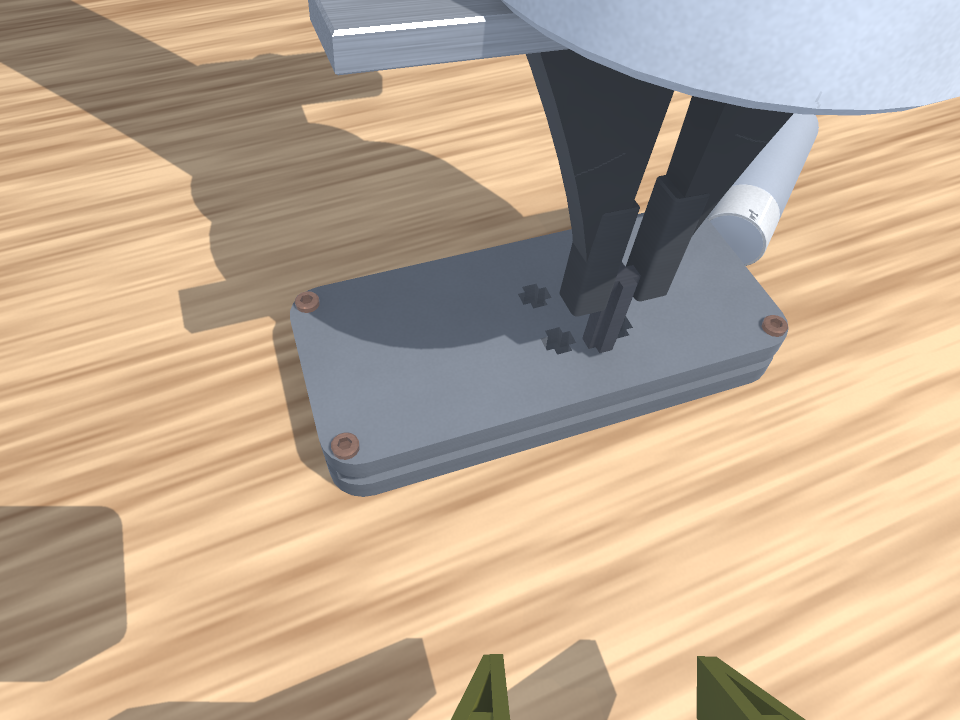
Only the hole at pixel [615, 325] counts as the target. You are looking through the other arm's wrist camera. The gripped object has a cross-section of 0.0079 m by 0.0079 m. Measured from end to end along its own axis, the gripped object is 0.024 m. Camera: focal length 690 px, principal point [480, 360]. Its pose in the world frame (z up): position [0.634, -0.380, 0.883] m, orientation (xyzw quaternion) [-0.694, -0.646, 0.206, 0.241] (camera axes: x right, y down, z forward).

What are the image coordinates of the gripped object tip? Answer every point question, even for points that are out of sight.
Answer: [598, 340]
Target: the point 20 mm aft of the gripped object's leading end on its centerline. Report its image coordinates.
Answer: [617, 286]
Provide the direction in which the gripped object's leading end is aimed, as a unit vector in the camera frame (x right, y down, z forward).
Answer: [-0.09, 0.62, 0.78]
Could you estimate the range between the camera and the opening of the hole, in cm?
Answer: 19.0 cm
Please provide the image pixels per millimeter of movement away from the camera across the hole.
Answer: 2.8
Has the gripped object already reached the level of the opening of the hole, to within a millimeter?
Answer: no
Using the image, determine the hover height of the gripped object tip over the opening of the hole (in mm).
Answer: 3.6 mm
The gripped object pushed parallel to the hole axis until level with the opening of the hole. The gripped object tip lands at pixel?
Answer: [596, 348]
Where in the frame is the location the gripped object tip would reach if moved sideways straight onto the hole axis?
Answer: [617, 316]
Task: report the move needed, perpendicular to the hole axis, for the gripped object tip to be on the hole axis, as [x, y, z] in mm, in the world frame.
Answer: [-7.5, 6.5, 0.0]
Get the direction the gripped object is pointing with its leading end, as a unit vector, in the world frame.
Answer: [0.02, -0.07, -1.00]
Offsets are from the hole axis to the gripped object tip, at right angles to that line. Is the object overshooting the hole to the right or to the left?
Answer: left
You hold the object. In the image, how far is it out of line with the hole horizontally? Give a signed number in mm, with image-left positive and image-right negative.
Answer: +3.1 mm
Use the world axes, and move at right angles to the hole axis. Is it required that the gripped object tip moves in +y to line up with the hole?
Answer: yes
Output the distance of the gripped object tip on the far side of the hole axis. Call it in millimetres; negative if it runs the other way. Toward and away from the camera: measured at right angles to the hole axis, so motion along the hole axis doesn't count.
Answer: -9.5
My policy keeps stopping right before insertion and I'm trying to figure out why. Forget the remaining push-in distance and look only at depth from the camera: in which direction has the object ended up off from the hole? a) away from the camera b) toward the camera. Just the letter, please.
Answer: b
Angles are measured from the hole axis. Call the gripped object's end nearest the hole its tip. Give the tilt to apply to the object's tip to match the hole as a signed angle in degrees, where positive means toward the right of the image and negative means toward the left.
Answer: +3.1°
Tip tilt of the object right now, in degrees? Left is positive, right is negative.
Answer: +3.1°
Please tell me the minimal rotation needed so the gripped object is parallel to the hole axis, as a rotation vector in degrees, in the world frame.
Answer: [4, 1, 0]
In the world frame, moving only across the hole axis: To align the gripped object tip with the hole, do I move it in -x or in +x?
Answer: -x
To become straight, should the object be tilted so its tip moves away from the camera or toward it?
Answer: It should be tilted so its tip moves away from the camera.
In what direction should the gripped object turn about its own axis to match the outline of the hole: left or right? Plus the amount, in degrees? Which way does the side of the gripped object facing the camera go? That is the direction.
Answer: left, 1.8°
